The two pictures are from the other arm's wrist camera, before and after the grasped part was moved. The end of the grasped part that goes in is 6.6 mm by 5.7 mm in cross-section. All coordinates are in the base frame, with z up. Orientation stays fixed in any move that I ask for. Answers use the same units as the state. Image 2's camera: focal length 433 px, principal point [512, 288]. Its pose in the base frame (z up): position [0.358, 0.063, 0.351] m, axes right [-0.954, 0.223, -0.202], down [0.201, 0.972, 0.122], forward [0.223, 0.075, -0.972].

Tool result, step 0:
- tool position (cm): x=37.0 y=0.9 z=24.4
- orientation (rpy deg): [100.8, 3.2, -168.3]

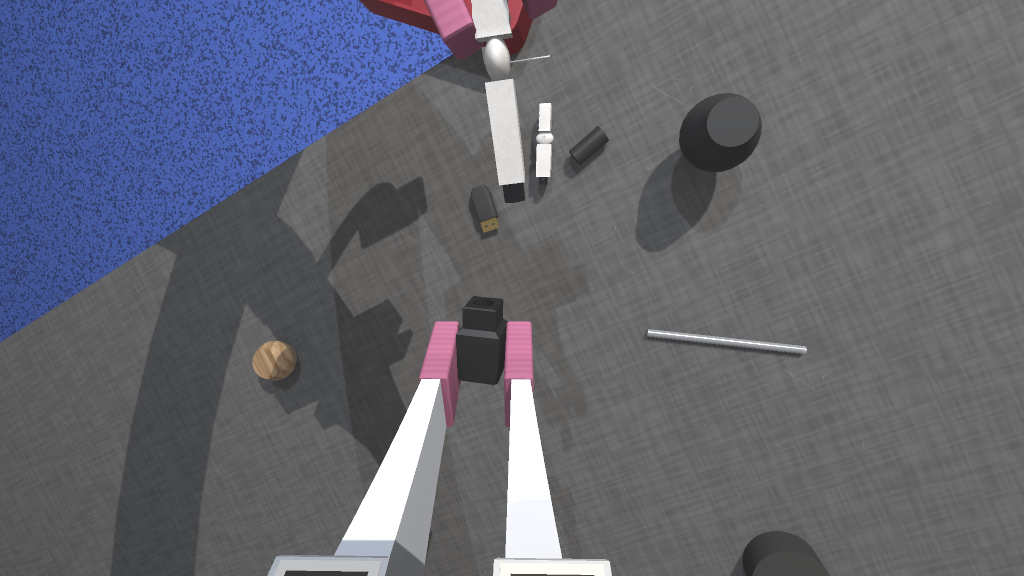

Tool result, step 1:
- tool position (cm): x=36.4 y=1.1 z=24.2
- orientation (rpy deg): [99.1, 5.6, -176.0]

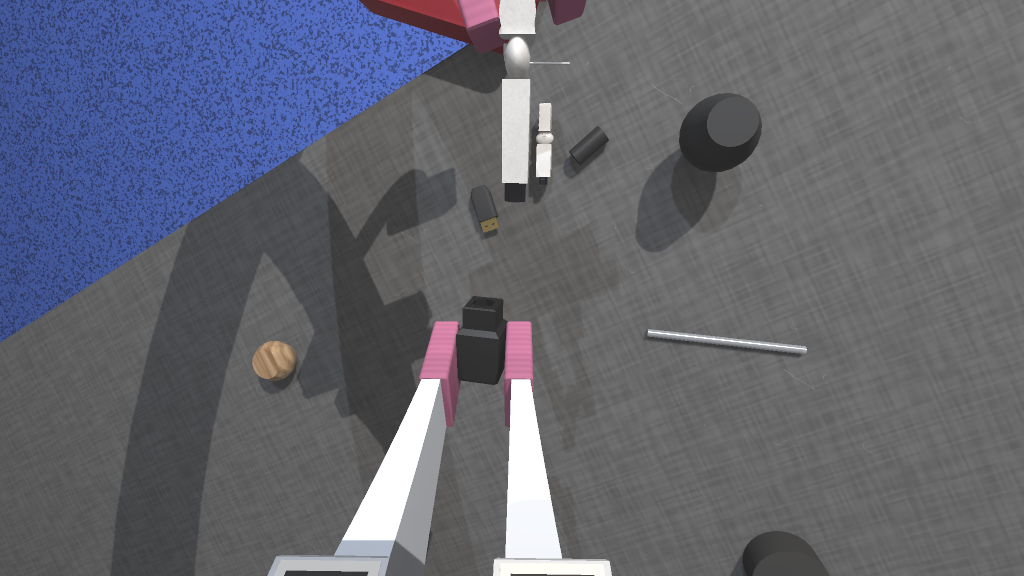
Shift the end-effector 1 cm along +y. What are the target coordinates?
x=36.4 y=2.1 z=24.2
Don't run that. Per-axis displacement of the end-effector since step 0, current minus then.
x=-0.6 y=0.2 z=-0.2
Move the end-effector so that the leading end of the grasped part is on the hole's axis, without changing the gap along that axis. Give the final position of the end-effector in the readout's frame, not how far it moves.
x=37.2 y=0.9 z=24.5
